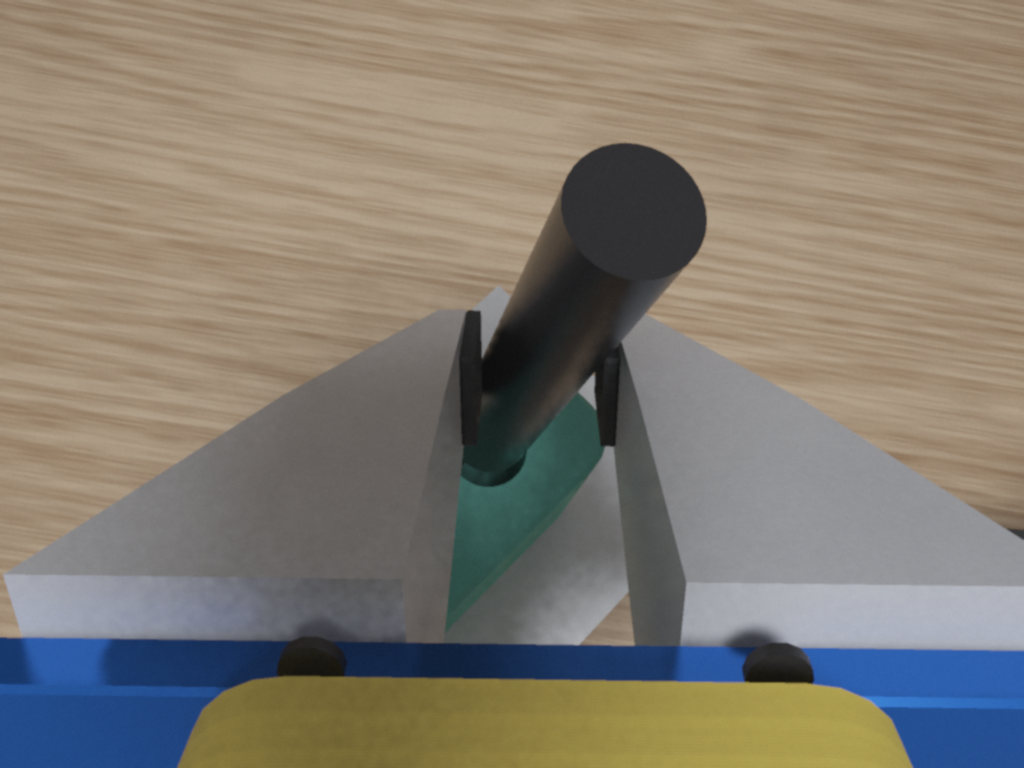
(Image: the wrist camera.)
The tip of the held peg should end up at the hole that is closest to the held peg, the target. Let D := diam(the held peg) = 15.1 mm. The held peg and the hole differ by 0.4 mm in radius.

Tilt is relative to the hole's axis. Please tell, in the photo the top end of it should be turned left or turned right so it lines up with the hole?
left
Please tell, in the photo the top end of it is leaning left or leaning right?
right
